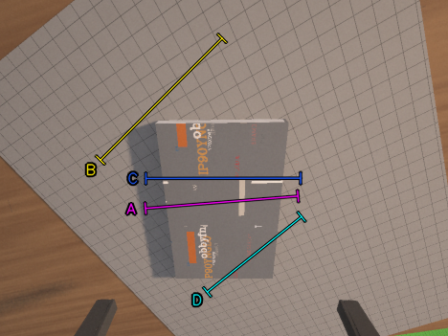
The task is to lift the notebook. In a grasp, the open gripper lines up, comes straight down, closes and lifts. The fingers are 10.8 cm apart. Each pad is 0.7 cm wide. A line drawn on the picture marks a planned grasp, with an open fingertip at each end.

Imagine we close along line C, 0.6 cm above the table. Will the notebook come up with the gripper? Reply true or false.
true
